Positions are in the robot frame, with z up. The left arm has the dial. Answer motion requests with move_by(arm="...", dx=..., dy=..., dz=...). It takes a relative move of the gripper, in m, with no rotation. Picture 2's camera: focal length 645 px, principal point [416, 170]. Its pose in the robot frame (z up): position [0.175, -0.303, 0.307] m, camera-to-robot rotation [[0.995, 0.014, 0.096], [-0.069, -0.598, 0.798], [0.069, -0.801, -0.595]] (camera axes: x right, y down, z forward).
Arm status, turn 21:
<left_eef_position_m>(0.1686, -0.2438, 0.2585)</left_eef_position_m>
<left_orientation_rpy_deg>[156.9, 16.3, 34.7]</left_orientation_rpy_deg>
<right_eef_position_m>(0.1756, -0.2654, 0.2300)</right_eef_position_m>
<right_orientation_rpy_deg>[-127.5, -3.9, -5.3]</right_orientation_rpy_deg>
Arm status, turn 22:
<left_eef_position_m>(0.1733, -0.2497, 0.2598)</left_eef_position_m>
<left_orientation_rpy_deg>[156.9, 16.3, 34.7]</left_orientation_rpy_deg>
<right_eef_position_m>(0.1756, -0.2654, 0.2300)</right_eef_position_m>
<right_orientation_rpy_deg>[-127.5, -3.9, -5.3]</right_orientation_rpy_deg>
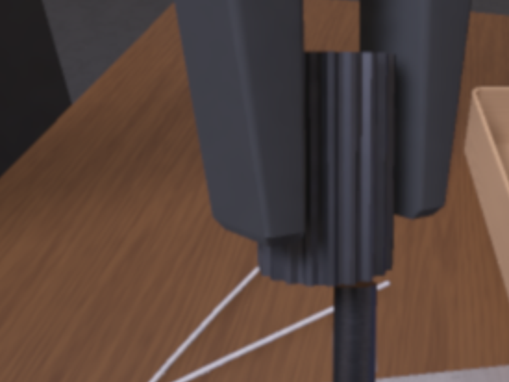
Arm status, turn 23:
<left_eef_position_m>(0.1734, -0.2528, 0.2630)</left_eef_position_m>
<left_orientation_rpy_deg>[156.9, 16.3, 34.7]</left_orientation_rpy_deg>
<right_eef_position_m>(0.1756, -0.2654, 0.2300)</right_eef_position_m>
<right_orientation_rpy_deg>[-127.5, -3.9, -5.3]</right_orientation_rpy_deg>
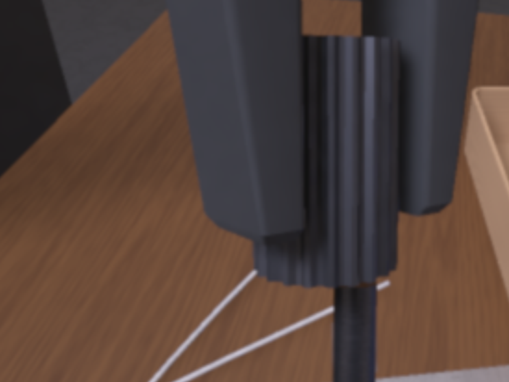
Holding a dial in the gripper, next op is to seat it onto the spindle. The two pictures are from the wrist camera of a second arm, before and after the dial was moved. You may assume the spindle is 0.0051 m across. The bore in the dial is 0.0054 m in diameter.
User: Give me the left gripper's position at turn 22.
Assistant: (0.1733, -0.2497, 0.2598)
